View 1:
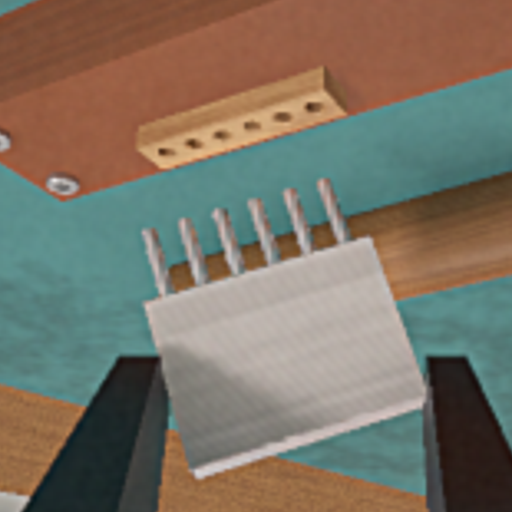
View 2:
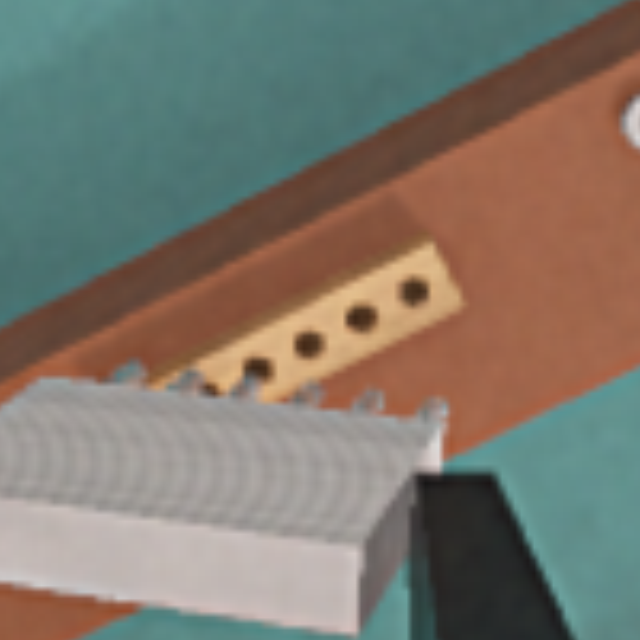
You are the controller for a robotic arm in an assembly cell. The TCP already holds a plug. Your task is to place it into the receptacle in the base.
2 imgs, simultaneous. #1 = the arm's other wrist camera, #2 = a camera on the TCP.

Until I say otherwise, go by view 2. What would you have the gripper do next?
Tilt the plug's tail end 18.7° to the right and 4.7° away from the viewer, pivoting on its leading end. Turn it 28.2° anticlockwise, as seen from its tail end. Move the plug 1.7 mm away from the viewer. Then guide it straight in.
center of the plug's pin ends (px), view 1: (237, 206)
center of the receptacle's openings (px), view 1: (237, 132)
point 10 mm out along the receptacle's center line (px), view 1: (233, 192)
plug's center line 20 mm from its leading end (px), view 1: (278, 334)
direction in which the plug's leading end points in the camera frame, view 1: [-0.31, -0.89, 0.33]
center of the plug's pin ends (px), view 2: (281, 389)
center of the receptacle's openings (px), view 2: (283, 358)
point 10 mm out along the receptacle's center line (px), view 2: (286, 403)
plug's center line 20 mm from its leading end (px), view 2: (197, 477)
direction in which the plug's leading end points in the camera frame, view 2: [0.31, -0.31, 0.90]
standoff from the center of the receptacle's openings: 11.2 mm
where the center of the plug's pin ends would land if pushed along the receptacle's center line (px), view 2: (277, 340)
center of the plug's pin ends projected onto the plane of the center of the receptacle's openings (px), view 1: (242, 138)

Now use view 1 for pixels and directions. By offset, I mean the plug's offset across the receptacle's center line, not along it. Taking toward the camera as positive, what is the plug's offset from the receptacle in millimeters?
-1.6 mm

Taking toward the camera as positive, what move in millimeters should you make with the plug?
1.6 mm
